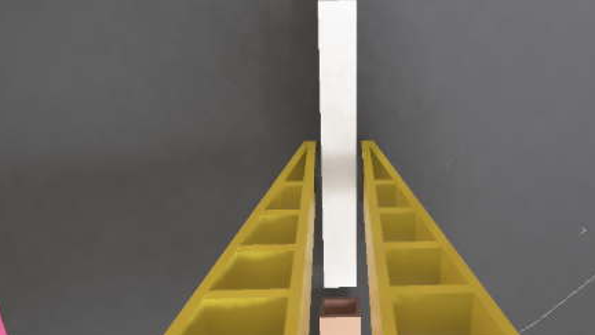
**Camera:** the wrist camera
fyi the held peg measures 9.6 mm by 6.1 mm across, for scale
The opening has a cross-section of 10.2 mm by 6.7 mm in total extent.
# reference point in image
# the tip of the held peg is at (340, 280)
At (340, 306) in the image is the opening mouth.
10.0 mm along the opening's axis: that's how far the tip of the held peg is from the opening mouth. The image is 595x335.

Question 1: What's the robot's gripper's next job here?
It's lined up and straight, so slide it straight in.
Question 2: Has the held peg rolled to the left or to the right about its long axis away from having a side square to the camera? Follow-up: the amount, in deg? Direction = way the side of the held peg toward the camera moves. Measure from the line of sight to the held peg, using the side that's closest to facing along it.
0°
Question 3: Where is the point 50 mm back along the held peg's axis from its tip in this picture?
(338, 133)
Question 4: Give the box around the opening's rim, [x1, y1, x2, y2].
[323, 299, 356, 314]
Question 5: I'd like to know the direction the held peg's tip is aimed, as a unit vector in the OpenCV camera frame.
[-0.01, 0.93, 0.37]
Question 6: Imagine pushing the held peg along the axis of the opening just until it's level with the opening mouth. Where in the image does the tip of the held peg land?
(340, 306)
